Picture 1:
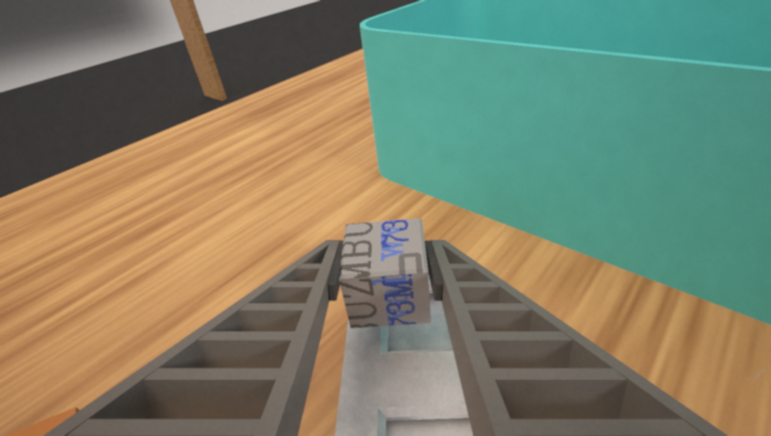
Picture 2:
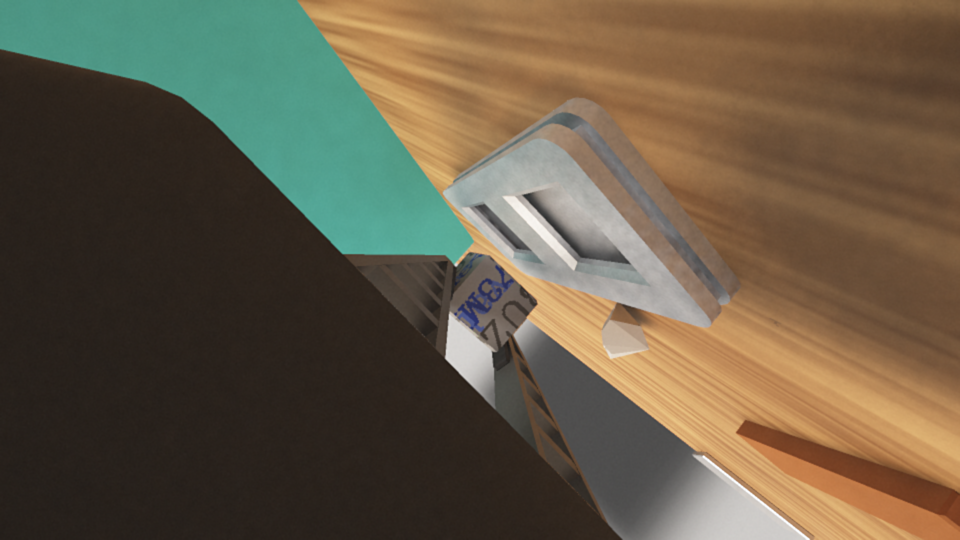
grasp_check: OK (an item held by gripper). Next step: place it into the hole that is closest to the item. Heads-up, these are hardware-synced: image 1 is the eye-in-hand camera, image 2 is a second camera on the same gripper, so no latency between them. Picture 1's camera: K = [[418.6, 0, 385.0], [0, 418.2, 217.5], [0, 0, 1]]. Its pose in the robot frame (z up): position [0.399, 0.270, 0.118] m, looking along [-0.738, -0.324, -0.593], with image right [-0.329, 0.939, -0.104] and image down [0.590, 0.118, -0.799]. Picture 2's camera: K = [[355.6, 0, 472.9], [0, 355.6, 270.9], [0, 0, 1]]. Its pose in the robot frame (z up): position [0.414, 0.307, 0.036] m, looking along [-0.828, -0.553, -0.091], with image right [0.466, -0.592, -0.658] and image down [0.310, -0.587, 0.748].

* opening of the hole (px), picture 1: [424, 314]
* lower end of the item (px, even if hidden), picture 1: [390, 297]
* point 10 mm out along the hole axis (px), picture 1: [423, 293]
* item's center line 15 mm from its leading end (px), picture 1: [385, 262]
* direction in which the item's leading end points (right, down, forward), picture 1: [0.10, 0.80, 0.59]
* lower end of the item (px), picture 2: [502, 274]
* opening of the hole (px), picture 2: [500, 233]
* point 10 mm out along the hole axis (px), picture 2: [481, 255]
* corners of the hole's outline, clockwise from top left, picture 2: [466, 210], [485, 206], [539, 260], [511, 255]
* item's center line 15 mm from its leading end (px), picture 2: [474, 306]
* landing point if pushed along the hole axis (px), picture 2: [520, 253]
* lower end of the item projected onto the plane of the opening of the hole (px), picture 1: [393, 317]
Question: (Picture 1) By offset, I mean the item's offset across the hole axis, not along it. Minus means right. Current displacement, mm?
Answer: 10.4 mm
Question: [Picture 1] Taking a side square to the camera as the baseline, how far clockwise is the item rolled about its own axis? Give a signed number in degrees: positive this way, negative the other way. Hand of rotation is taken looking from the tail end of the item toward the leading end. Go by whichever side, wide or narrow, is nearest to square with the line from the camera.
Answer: +6
